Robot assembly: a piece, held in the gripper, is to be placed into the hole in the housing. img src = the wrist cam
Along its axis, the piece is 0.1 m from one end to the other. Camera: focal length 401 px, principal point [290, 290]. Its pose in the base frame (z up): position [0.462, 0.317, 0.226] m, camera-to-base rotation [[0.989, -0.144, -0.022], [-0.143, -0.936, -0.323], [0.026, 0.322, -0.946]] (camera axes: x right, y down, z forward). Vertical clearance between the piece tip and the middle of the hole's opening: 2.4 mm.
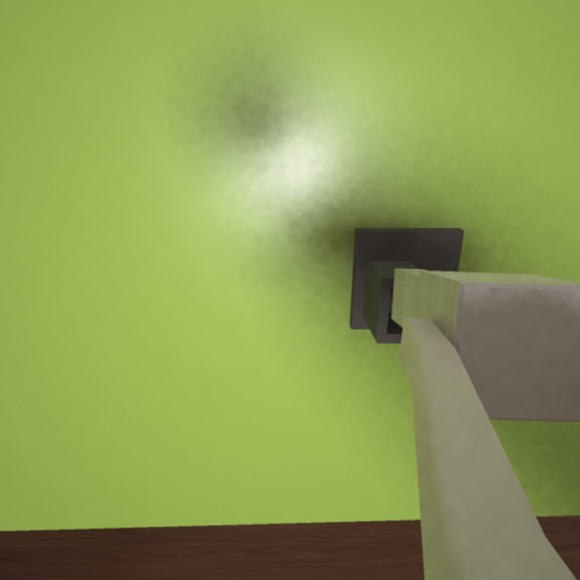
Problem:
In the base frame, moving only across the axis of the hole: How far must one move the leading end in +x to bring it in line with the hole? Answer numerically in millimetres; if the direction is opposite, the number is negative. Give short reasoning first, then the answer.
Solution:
Move right ≈ -0.2 mm, along [0.99, -0.14, 0.00]
Move down in the image ≈ 10.3 mm, along [-0.14, -0.99, 0.00]
x: -0.2 × 0.99 + 10.3 × -0.14 = -1.6 mm
Answer: -1.6

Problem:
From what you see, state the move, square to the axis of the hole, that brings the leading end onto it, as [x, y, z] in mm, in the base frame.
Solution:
[-1.7, -10.2, 0.0]

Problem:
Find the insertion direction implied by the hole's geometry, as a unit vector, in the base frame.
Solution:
[0.00, 0.00, -1.00]

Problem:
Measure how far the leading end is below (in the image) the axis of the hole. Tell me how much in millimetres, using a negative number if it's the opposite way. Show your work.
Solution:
Leading end at [406, 293], hole at [402, 311]
Gap along the axis ≈ 2.4 mm
Pushed straight in, it lands at [404, 292]
Its miss has a component of 19.5 px up in the image
Scale that way ≈ 1.88 px/mm
Offset = 19.5 / 1.88 = 10.4 mm
Answer: -10.4

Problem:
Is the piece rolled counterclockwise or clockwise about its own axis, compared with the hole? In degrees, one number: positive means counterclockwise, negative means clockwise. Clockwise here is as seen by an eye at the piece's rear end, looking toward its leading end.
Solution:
-2

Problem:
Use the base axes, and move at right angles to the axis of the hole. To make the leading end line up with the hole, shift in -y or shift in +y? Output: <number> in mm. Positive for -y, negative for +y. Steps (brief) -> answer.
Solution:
Move right ≈ -0.2 mm, along [0.99, -0.14, 0.00]
Move down in the image ≈ 10.3 mm, along [-0.14, -0.99, 0.00]
y: -0.2 × -0.14 + 10.3 × -0.99 = -10.2 mm
Answer: 10.2

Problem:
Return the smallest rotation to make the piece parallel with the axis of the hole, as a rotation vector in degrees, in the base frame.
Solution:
[11, 0, 0]

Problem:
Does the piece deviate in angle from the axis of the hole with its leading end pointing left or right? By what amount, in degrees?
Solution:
Right, 1 degree

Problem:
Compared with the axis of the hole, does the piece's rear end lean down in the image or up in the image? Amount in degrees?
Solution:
Up, 11 degrees

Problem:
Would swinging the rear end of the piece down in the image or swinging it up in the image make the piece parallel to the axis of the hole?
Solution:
Down
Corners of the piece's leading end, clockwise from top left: [396, 270], [419, 271], [415, 316], [393, 316]
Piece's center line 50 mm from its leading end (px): [445, 313]
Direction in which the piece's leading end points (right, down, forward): [0.00, -0.14, 0.99]
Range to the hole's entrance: 21.0 cm
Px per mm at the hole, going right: 2.0
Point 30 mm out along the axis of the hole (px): [422, 337]
